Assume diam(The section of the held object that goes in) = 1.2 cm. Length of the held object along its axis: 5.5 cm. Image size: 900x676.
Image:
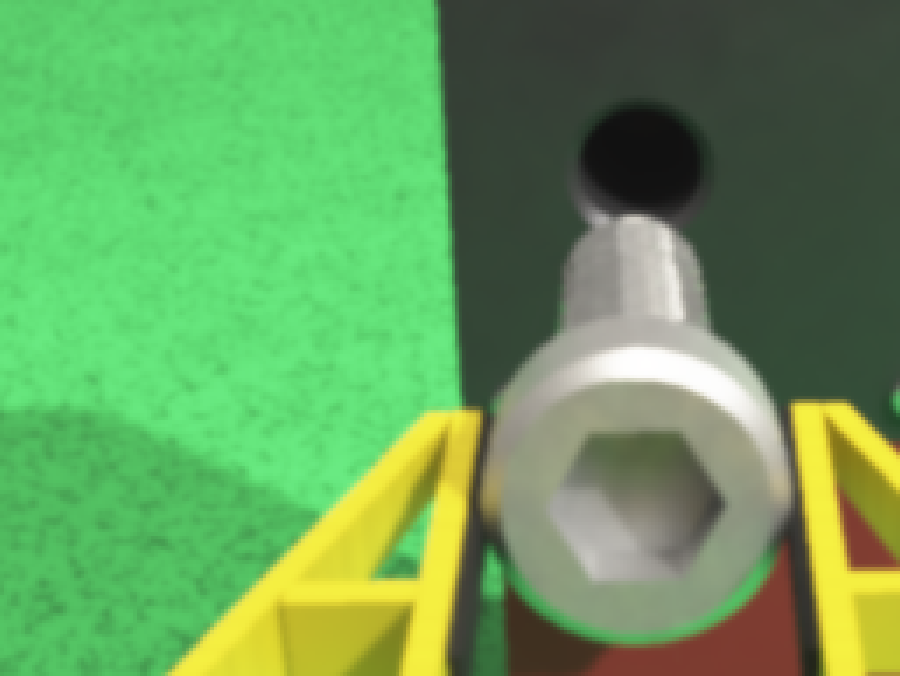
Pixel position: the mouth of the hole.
(640, 170)

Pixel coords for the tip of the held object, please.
(631, 281)

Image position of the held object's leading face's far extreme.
(629, 345)

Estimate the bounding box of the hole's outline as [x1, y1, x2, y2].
[577, 111, 702, 229]

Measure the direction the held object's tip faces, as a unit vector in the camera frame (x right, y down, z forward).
[-0.01, -0.21, 0.98]

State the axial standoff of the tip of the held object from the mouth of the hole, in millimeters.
27 mm

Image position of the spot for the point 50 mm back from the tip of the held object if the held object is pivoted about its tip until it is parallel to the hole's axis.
(621, 573)

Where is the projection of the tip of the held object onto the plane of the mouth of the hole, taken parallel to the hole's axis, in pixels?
(635, 179)

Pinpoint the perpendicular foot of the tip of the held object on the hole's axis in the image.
(637, 271)

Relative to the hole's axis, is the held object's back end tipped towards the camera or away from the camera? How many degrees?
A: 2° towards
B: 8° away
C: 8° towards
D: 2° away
C

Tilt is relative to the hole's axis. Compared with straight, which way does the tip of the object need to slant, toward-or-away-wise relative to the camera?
Toward the camera

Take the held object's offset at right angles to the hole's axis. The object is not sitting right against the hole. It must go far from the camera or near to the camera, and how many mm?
Near to the camera, by 1 mm.

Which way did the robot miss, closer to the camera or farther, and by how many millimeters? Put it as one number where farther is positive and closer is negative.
+1 mm

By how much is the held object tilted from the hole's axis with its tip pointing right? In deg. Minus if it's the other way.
-1
